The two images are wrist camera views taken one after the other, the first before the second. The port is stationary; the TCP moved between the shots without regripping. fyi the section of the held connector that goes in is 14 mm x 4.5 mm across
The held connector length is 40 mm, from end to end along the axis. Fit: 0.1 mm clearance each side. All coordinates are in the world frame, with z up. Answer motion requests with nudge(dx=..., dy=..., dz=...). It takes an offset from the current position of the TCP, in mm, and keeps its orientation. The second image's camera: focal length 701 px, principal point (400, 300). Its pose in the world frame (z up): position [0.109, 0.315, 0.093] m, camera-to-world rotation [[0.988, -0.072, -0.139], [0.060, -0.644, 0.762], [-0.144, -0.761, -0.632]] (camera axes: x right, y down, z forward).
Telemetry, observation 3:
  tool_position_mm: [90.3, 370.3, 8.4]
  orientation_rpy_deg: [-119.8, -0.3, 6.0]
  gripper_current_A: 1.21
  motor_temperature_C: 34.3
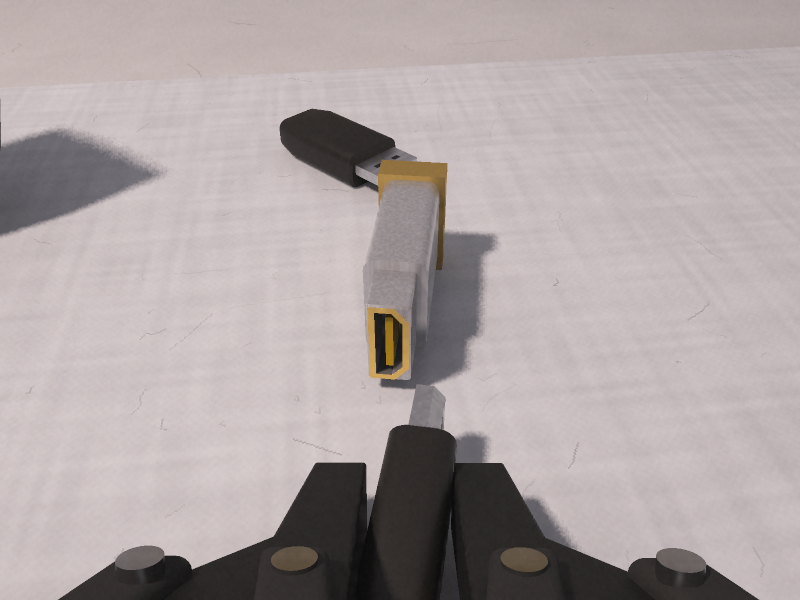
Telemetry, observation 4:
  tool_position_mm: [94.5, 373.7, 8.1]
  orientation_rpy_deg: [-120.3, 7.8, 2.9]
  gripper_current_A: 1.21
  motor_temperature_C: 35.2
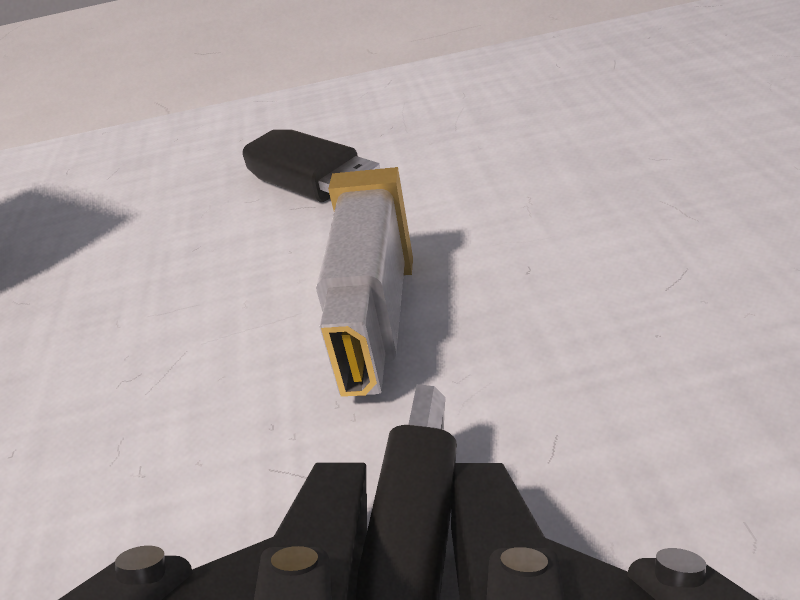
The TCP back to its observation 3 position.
nudge(dx=-4.2, dy=-3.4, dz=0.3)
